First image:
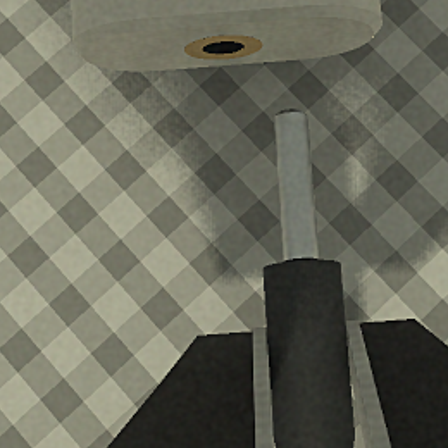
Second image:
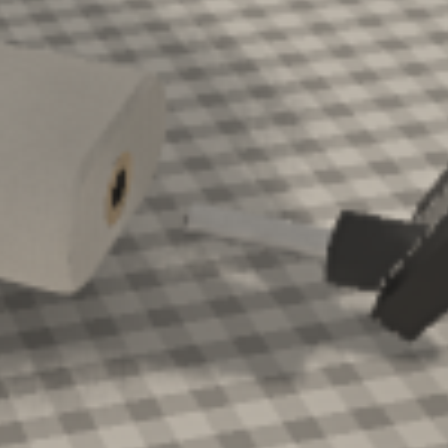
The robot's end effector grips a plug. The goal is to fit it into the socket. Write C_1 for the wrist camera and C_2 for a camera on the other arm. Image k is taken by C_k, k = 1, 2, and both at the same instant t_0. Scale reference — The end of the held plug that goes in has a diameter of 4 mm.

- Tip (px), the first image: (290, 112)
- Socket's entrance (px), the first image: (223, 47)
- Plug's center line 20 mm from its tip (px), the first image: (302, 284)
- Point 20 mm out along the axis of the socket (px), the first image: (235, 224)
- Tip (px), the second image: (187, 218)
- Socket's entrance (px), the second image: (118, 188)
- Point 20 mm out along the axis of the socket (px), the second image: (287, 225)
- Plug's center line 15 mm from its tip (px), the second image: (310, 241)
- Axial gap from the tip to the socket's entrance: 6.4 mm
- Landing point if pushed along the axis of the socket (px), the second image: (136, 207)
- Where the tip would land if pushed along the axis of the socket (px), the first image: (285, 60)
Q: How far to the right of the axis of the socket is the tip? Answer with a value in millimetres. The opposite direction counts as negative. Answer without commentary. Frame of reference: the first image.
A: 7.1
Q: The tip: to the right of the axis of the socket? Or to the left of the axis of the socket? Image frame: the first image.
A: Right
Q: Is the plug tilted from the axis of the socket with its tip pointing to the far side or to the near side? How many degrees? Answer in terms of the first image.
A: Far side, 2.2 degrees
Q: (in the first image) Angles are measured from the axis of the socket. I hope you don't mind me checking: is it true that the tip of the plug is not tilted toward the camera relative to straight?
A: Yes
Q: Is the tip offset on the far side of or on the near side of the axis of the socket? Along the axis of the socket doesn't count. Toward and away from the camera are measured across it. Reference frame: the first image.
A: Far side
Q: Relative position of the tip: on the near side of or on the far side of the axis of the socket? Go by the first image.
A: Far side
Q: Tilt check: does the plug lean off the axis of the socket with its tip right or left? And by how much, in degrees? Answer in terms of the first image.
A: Right, 0.6 degrees
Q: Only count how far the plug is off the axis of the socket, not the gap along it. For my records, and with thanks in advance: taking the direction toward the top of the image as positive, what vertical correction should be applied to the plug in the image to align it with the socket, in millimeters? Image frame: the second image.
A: +1.7 mm
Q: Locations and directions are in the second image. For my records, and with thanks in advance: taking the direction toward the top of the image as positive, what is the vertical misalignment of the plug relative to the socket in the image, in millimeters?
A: -1.7 mm
